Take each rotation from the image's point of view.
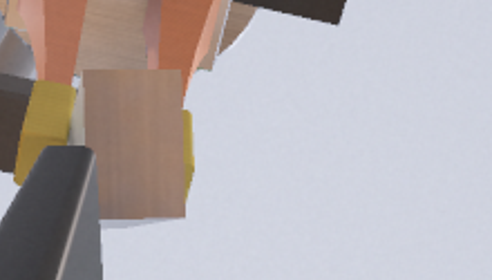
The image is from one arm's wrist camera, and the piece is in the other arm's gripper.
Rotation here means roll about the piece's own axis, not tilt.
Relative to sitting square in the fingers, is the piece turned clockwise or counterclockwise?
counterclockwise
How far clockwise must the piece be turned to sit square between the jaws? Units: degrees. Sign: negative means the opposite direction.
12.0
